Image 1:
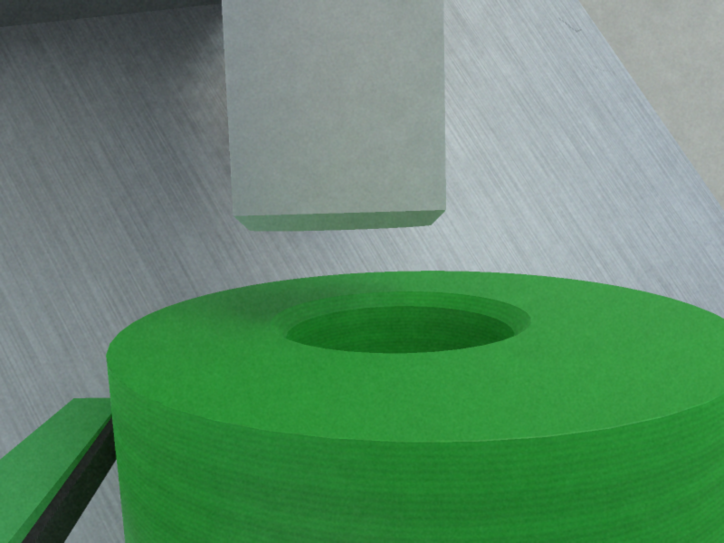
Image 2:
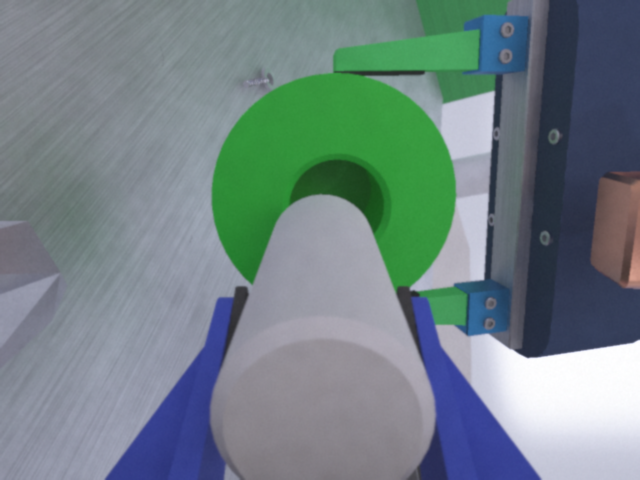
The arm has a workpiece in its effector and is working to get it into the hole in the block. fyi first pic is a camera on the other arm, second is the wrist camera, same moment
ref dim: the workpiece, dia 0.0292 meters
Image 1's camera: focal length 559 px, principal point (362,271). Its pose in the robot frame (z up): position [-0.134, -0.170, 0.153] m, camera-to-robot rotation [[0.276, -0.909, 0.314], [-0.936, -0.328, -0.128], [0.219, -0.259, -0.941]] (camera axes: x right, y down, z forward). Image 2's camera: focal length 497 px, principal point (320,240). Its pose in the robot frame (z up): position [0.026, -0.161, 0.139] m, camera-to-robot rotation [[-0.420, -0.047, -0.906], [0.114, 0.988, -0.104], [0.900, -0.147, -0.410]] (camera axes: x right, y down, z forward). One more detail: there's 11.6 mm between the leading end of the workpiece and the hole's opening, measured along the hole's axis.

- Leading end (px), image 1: (340,227)
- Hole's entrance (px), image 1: (398,315)
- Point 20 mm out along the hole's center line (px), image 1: (395,162)
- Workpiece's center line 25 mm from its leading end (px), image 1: (334,41)
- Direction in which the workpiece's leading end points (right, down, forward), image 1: [0.03, 0.99, 0.11]
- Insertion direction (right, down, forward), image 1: [0.03, 0.99, 0.15]
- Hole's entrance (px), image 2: (337,208)
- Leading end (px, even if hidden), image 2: (322,242)
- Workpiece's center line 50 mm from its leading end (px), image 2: (322,313)
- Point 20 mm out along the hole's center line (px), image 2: (342,224)
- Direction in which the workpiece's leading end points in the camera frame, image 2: [0.00, -0.27, 0.96]
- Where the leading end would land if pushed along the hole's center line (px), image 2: (320,232)
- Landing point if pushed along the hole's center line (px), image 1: (343,308)

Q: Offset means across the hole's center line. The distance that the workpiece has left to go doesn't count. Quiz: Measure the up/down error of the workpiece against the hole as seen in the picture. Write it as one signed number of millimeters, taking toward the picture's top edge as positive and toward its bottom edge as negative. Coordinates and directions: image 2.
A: -7.6 mm

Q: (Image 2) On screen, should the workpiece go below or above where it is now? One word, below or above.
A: above

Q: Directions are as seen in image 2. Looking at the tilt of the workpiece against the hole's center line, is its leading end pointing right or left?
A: Right

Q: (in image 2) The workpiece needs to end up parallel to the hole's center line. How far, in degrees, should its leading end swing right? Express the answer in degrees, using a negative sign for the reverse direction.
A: -2.6

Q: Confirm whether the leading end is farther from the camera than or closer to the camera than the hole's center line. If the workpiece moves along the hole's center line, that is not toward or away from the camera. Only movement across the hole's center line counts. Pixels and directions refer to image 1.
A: Farther

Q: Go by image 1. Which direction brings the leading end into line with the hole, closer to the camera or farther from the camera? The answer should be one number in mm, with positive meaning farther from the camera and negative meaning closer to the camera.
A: -5.3

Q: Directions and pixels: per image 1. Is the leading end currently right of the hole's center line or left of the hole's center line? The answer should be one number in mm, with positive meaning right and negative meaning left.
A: -7.5

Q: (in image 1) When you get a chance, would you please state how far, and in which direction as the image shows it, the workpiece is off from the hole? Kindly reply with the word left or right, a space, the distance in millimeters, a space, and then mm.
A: left 7.5 mm
